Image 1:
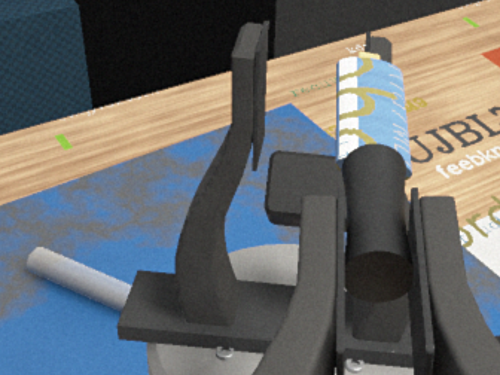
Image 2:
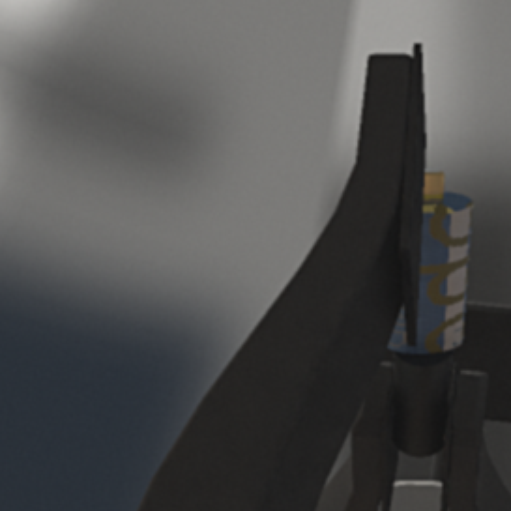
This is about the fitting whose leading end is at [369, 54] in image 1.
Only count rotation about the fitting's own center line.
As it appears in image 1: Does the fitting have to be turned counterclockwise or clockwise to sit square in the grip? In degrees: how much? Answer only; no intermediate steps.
Counterclockwise, 11°
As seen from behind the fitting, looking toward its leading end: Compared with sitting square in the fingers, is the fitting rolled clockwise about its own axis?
Yes
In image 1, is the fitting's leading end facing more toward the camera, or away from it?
Away
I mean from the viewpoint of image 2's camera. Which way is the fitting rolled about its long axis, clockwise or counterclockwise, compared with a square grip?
Counterclockwise
